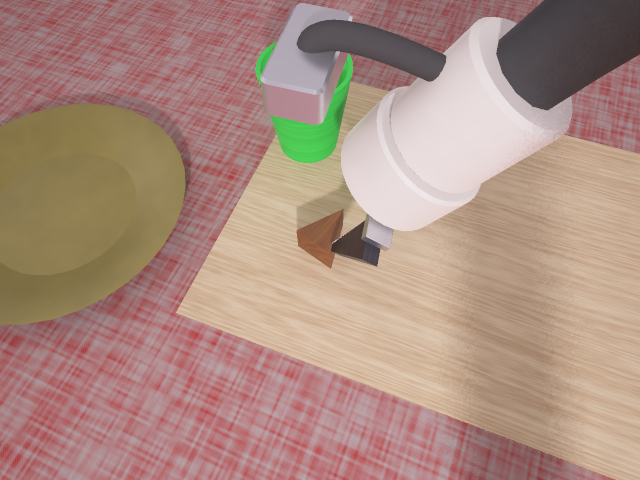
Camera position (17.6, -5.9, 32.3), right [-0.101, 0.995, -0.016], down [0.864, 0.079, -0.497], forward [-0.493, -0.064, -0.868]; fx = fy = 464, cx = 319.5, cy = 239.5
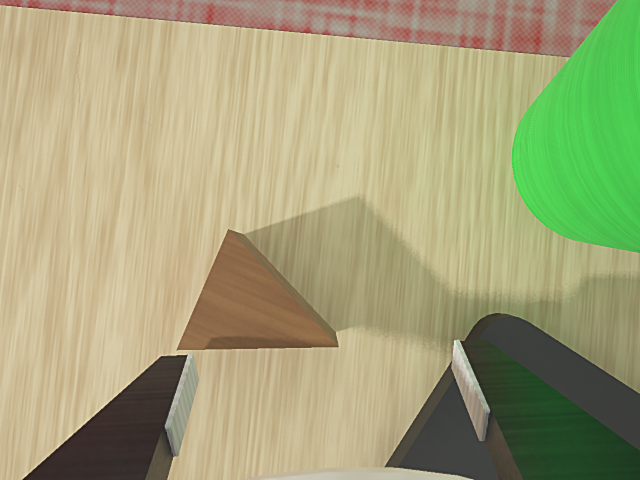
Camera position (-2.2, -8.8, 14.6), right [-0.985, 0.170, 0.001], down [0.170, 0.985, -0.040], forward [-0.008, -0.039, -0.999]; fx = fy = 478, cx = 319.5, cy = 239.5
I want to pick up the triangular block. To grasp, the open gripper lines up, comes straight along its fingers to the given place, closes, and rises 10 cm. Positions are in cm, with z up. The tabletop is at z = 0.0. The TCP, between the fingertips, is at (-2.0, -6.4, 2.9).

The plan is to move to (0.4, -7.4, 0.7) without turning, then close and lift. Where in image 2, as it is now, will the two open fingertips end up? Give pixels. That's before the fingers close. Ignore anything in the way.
(131, 328) and (346, 317)

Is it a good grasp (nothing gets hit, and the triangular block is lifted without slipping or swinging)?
Yes.

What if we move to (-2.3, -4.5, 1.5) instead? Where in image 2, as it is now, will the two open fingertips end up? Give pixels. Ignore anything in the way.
(231, 420) and (460, 408)
